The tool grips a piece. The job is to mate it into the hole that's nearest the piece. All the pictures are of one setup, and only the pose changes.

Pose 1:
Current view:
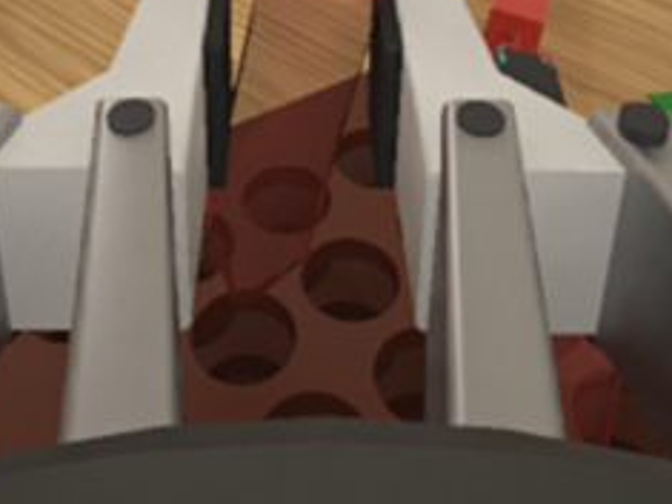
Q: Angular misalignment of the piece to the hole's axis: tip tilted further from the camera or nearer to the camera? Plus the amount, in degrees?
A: further, 3 deg
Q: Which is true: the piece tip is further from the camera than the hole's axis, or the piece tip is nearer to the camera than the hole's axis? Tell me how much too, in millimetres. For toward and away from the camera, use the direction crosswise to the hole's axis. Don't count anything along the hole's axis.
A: nearer, 0.1 mm
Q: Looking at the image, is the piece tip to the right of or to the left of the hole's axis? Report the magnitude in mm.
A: left, 0.1 mm
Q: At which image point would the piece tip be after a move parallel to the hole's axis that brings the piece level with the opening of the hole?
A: [243, 335]
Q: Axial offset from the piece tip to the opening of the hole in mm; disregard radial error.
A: 8.5 mm

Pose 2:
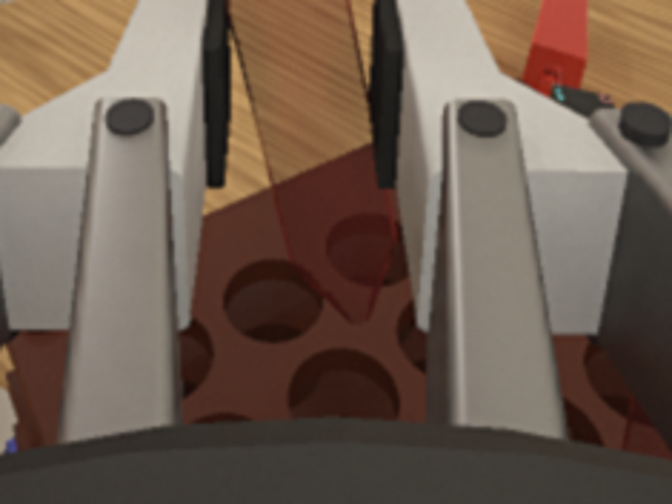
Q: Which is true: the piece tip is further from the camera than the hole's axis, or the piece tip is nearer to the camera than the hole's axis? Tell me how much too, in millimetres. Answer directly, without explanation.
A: further, 4.7 mm
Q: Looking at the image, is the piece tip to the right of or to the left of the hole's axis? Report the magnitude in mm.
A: right, 1.6 mm
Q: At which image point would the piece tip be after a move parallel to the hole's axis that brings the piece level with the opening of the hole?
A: [356, 368]
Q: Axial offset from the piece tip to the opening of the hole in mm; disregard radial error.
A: 10.4 mm

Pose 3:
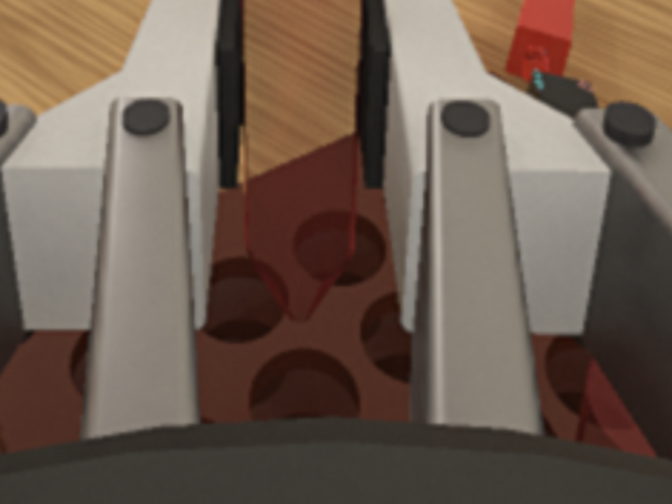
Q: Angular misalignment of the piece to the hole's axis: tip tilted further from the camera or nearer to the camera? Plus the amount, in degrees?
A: 0 deg
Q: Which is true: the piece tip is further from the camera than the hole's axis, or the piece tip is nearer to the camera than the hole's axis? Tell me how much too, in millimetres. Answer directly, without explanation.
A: further, 5.3 mm
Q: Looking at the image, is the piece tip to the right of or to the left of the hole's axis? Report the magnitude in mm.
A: left, 0.9 mm
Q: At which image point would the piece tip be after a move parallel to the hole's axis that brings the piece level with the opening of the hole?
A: [298, 363]
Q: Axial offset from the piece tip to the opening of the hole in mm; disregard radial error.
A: 10.5 mm

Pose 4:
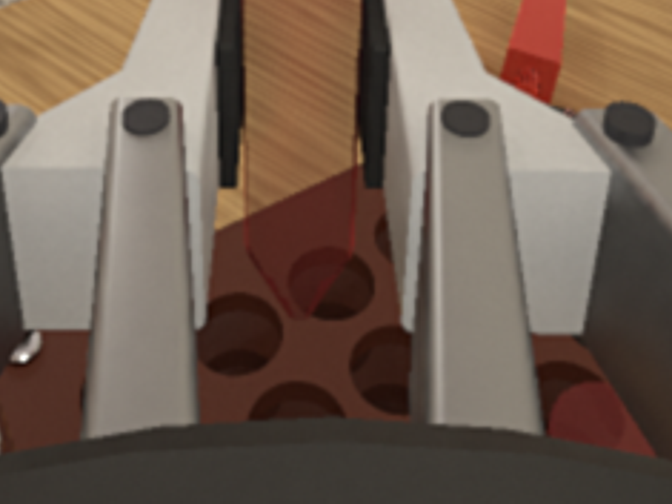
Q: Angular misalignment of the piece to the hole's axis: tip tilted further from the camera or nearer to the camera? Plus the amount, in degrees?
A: 0 deg
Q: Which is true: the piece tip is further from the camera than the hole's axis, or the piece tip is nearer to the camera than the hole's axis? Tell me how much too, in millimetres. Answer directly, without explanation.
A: further, 0.3 mm
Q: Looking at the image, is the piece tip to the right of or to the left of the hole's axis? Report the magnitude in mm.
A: 0.0 mm
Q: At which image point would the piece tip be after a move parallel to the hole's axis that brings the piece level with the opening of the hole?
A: [297, 428]
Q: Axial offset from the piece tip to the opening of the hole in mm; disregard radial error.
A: 24.9 mm

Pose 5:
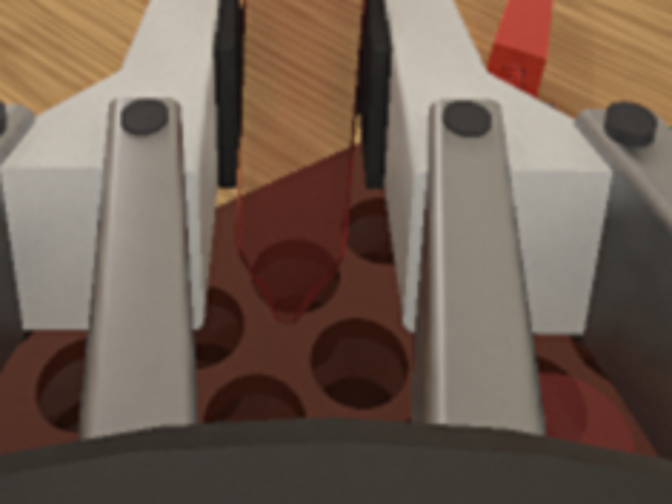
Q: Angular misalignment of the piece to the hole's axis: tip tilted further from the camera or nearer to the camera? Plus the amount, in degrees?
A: nearer, 1 deg
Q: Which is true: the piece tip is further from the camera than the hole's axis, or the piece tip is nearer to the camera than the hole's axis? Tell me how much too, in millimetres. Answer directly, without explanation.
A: further, 0.4 mm
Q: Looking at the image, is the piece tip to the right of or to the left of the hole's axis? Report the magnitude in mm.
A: right, 4.7 mm
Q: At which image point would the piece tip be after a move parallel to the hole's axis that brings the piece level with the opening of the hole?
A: [286, 419]
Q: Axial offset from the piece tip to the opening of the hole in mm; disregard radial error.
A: 22.1 mm

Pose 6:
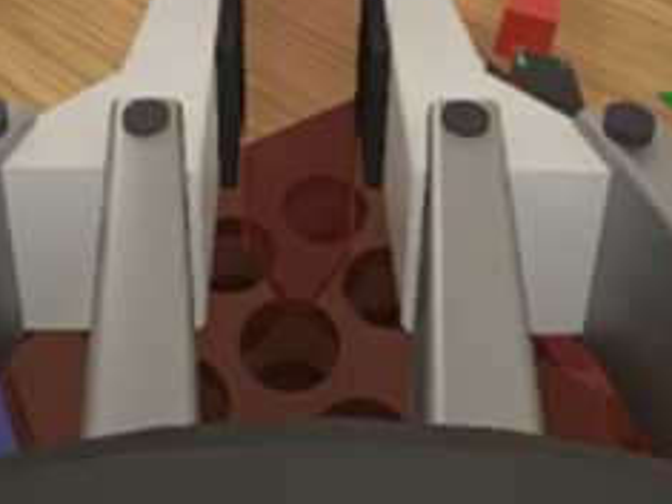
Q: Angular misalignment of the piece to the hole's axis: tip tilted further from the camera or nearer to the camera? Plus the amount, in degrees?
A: 0 deg
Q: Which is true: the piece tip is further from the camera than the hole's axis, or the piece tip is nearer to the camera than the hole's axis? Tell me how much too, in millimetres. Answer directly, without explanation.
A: nearer, 4.6 mm
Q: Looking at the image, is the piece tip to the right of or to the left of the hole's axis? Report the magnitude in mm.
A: right, 1.2 mm
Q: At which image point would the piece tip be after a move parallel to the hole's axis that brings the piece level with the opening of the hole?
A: [297, 371]
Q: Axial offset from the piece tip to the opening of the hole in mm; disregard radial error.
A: 13.5 mm

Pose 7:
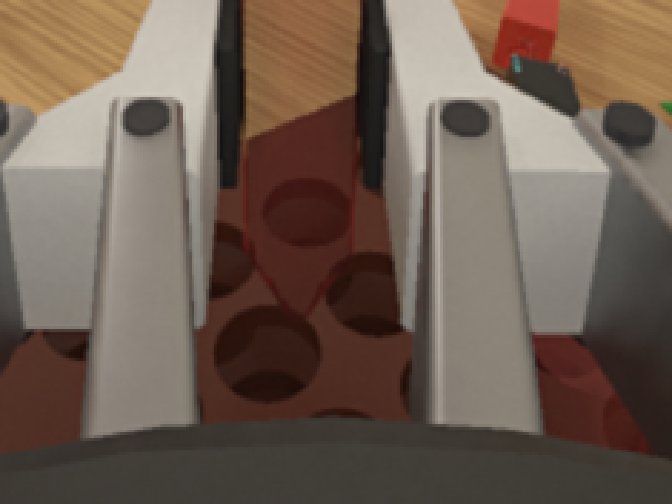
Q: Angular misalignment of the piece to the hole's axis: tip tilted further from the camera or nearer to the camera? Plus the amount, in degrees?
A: further, 1 deg
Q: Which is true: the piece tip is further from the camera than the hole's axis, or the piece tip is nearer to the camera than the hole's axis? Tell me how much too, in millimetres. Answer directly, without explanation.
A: nearer, 0.1 mm
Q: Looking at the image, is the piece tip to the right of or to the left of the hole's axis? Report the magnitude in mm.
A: right, 4.4 mm
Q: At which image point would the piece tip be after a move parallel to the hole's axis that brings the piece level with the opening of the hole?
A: [297, 351]
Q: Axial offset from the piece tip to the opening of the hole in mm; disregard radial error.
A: 8.3 mm

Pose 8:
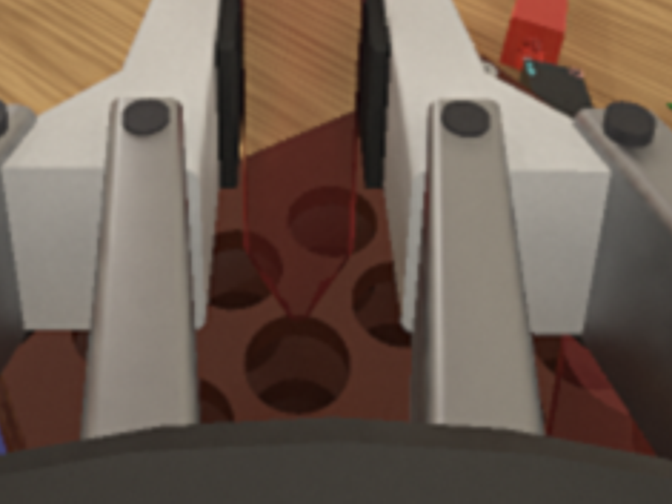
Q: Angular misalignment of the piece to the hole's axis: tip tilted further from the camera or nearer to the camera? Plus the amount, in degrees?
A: 0 deg
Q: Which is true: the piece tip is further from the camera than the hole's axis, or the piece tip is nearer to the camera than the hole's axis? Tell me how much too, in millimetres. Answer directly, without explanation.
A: 0.0 mm
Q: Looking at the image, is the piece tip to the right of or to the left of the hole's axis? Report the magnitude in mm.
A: 0.0 mm
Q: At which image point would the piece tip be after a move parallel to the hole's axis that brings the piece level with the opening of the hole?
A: [297, 361]
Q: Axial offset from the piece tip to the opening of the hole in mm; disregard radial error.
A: 10.6 mm
